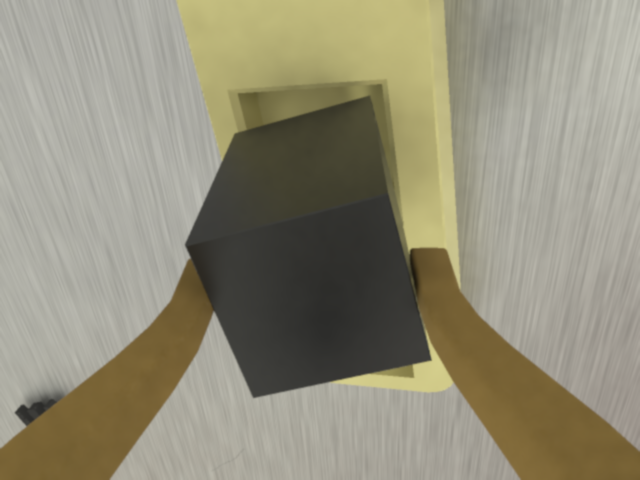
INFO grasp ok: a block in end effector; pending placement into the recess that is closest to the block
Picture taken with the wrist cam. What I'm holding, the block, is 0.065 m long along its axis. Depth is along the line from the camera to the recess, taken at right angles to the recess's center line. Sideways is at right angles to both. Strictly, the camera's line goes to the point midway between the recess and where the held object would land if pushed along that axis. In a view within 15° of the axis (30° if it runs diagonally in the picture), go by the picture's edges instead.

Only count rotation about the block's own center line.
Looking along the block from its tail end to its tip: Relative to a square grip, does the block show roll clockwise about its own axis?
No
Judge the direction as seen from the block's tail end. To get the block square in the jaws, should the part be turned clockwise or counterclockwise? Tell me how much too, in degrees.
13° clockwise
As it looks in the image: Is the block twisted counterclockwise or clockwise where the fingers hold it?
Counterclockwise
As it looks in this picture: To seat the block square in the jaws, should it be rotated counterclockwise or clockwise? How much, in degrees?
13° clockwise
